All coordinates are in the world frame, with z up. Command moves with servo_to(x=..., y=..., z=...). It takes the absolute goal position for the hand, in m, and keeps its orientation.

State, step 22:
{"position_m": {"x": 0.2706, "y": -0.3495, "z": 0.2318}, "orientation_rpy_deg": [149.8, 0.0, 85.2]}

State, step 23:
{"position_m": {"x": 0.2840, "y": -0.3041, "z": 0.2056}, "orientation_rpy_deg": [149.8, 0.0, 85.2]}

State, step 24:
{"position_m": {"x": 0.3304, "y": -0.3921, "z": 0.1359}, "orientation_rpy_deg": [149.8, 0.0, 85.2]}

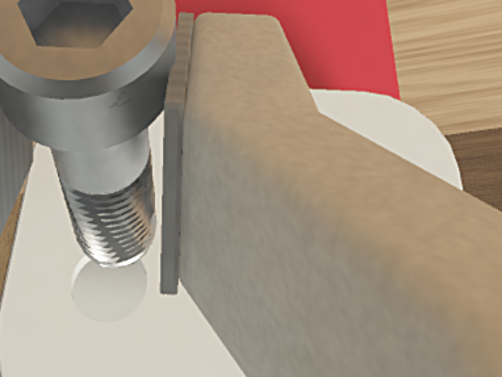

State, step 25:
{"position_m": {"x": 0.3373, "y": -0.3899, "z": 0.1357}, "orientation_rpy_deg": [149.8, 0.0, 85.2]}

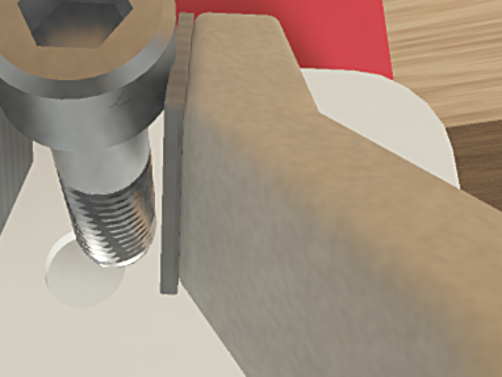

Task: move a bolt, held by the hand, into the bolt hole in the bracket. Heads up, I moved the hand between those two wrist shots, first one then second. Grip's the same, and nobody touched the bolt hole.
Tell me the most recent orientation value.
[149.8, 0.0, 85.2]
